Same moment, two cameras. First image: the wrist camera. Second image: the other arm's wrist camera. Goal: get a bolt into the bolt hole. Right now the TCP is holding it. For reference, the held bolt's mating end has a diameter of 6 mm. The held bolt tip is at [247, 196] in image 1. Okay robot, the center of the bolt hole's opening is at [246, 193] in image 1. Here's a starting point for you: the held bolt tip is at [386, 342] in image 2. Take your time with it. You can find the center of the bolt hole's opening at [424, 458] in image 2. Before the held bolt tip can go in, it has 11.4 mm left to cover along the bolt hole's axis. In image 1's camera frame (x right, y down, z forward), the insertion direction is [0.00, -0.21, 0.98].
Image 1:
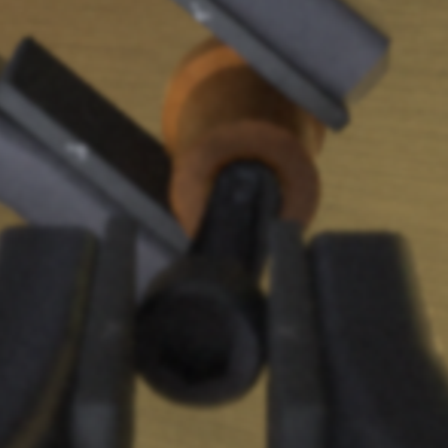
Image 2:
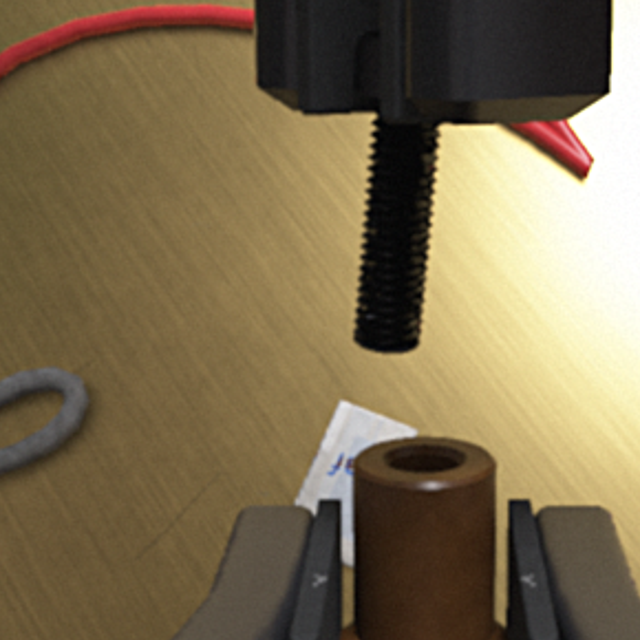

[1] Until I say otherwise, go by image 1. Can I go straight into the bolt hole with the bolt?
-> No. Tilt the bolt's back end 8 deg to the right, pivoting on its leading end. Shift the bolt 4.4 mm away from the viewer. Then slide it straight in.
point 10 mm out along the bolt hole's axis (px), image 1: [248, 240]
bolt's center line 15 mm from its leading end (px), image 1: [220, 277]
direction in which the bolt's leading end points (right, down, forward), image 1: [0.14, -0.21, 0.97]
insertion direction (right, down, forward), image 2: [0.00, 0.98, 0.17]
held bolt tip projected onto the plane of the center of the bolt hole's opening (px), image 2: [387, 469]
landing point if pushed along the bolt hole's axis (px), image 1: [245, 145]
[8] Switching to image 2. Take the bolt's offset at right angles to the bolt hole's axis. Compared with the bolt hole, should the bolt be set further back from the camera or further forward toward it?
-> Further back
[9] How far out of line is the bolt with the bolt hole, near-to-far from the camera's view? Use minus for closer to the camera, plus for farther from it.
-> -2.9 mm
